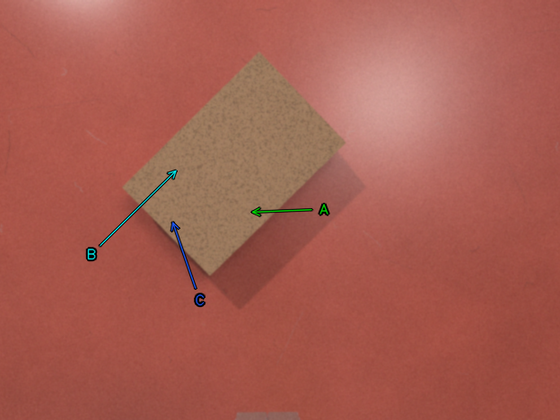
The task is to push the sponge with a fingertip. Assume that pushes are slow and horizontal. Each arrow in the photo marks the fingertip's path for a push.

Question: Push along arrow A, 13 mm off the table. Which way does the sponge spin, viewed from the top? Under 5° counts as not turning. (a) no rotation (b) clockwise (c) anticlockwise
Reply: b
